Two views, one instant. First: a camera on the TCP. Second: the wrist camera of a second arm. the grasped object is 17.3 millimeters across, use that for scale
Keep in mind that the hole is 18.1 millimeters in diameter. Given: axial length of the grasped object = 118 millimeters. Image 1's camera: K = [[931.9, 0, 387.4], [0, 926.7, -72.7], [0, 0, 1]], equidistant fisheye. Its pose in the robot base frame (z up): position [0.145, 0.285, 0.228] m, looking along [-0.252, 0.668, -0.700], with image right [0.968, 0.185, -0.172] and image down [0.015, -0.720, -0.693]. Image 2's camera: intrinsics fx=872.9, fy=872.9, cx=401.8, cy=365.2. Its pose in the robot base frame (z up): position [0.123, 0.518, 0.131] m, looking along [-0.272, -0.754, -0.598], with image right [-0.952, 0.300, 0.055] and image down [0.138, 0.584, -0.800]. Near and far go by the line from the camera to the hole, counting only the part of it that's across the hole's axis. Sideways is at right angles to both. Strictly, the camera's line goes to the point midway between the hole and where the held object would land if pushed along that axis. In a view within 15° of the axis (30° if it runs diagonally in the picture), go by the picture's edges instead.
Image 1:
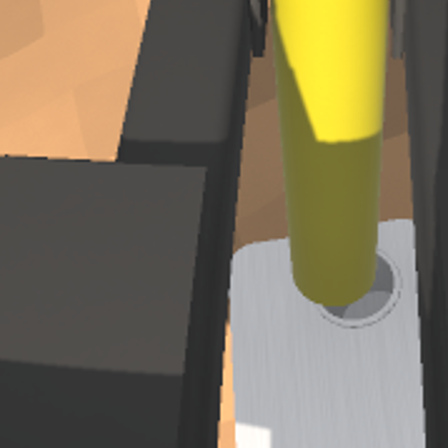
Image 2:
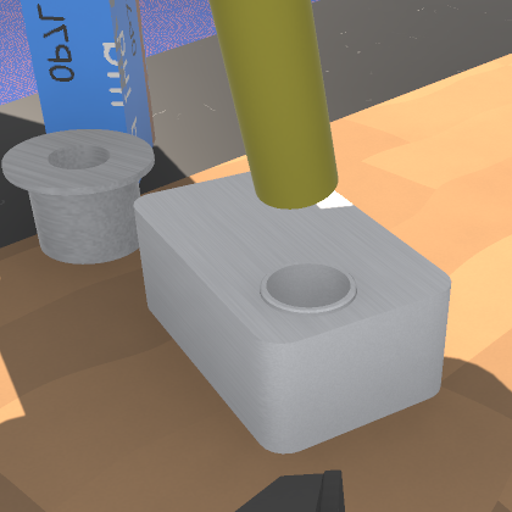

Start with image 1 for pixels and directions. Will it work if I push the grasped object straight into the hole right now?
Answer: No. Tilt the grasped object's top 13.5 deg to the left, pivoting on its leading end. Shift the grasped object 0.26 cm to the right and 0.51 cm away from the viewer. Then slide it straight in.
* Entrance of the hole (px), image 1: (355, 284)
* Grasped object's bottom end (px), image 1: (333, 270)
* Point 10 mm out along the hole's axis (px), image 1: (346, 267)
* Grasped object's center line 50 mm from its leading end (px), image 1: (331, 120)
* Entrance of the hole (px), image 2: (308, 284)
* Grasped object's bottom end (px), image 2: (296, 183)
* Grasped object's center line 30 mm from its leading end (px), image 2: (269, 46)
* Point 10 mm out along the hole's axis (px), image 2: (308, 243)
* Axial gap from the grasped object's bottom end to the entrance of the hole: 2.13 cm
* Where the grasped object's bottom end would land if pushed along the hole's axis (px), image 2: (298, 272)
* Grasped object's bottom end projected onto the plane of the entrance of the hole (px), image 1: (354, 306)
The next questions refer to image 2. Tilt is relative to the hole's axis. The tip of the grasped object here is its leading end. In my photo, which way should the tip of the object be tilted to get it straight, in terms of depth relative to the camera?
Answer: Toward the camera
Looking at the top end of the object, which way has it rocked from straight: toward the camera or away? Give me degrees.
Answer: Toward the camera, 10.7°
